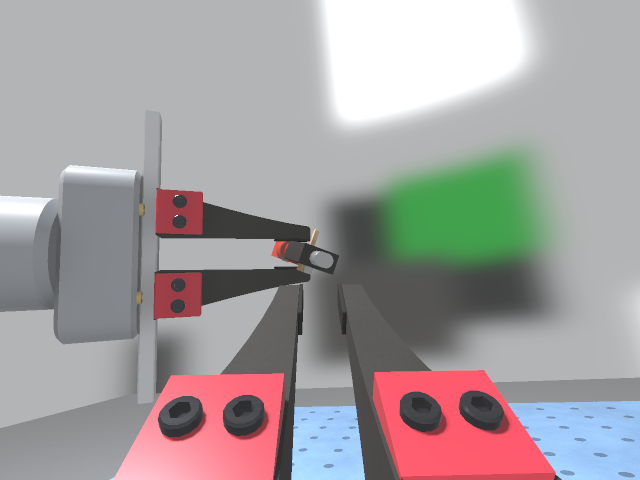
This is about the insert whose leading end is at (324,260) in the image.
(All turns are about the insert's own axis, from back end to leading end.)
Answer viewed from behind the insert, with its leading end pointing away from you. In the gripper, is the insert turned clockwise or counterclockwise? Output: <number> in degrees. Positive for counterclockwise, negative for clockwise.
+18.9

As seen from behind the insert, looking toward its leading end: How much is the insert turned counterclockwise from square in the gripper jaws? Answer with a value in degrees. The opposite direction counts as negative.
+18.9

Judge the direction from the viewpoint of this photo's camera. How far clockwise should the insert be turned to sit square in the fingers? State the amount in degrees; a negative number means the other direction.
-18.9

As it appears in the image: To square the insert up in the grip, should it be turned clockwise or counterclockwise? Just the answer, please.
counterclockwise
